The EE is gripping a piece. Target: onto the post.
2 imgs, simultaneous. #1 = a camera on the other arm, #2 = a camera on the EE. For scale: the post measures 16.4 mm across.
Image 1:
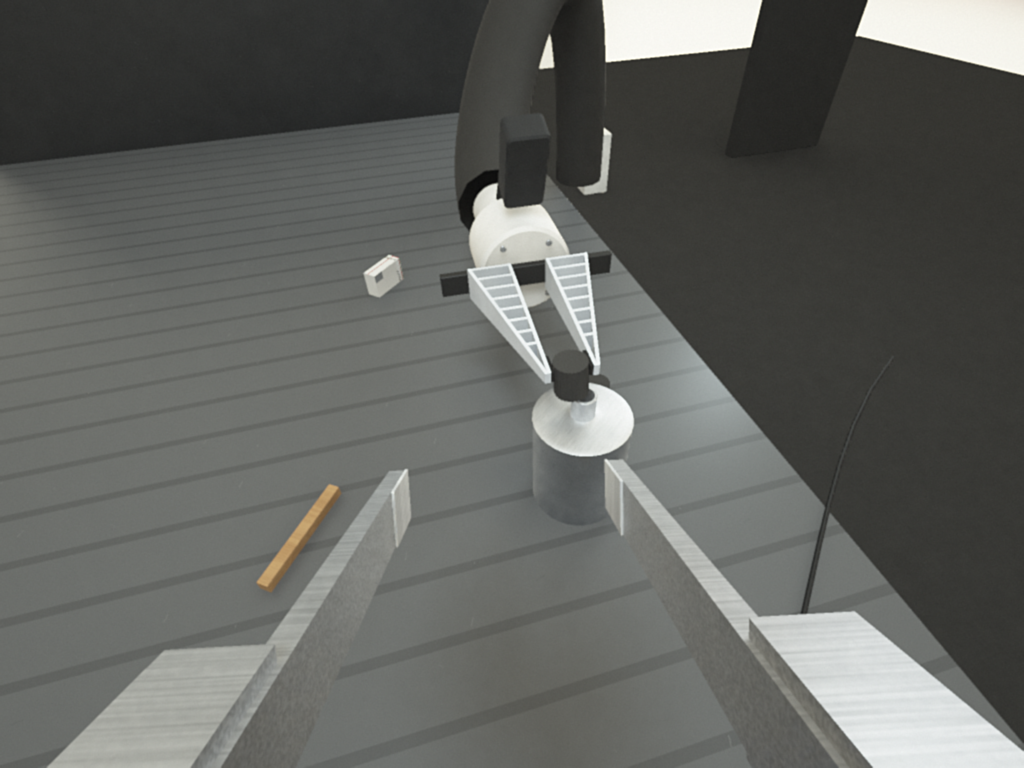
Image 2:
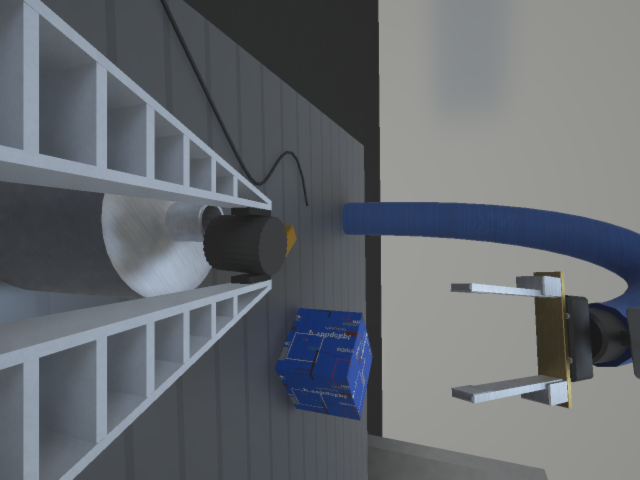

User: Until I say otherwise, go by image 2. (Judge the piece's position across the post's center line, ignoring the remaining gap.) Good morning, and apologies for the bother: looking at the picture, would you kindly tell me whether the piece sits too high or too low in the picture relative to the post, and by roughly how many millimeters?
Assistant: Too low, by 8.3 mm
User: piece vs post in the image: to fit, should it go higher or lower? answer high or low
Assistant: high
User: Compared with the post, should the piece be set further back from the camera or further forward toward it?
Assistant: Further back
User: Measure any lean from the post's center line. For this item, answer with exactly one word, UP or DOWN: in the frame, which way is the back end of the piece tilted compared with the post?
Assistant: DOWN
